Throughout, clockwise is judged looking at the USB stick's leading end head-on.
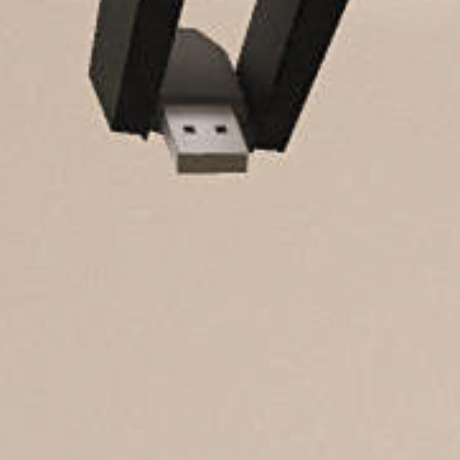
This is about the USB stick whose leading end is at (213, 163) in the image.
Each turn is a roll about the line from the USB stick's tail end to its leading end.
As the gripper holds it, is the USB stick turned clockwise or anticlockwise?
Anticlockwise
